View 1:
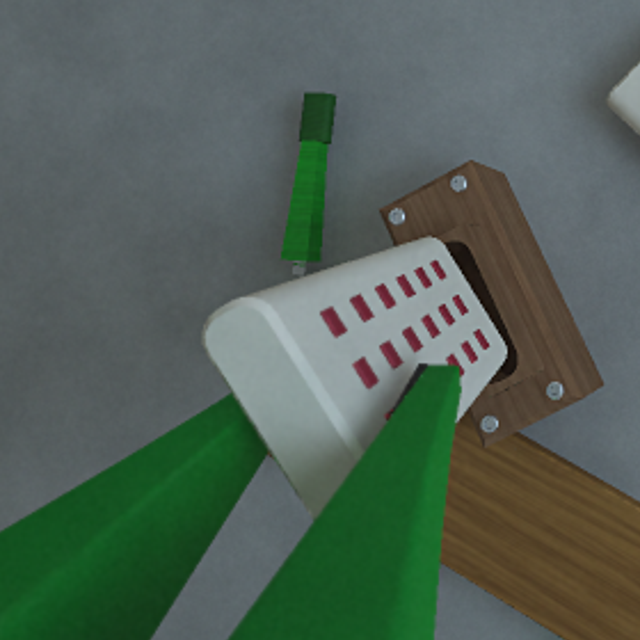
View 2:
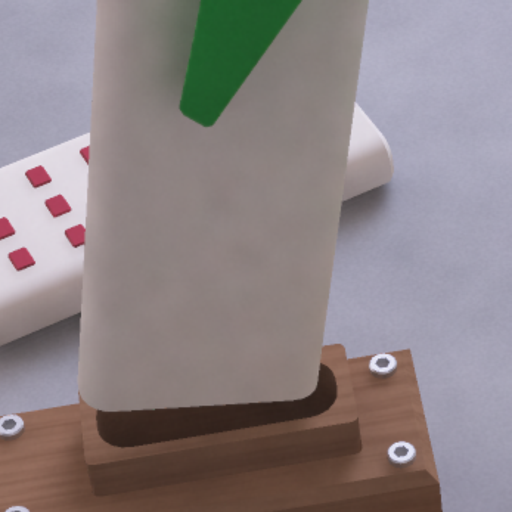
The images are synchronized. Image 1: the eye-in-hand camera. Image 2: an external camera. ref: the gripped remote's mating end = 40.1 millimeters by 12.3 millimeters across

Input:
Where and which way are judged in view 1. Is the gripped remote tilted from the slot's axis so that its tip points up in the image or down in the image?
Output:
up

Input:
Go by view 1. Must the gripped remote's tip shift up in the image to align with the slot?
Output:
no

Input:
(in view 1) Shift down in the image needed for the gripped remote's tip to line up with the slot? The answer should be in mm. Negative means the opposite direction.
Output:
2.0

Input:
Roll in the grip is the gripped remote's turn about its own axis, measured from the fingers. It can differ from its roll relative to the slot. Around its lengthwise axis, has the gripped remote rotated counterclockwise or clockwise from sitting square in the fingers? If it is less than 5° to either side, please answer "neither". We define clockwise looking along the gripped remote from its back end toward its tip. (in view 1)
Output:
counterclockwise

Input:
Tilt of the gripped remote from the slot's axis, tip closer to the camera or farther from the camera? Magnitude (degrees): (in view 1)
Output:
7° farther

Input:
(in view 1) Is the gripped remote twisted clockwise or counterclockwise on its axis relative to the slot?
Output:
counterclockwise
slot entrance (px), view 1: [472, 311]
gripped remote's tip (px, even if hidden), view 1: [456, 305]
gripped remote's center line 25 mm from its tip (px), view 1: [427, 325]
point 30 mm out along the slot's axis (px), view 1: [423, 316]
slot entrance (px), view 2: [216, 403]
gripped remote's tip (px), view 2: [197, 385]
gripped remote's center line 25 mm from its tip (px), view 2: [208, 272]
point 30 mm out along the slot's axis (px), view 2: [193, 279]
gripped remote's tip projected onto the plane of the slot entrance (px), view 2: [202, 410]
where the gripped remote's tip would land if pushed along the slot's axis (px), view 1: [465, 304]

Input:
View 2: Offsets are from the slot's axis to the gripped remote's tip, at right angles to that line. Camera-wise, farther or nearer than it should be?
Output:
Nearer

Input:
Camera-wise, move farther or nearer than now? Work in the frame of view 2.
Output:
Farther

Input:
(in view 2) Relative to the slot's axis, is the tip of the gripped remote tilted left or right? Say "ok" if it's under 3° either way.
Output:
left

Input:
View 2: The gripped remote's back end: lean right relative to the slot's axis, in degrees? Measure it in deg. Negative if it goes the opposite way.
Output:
12
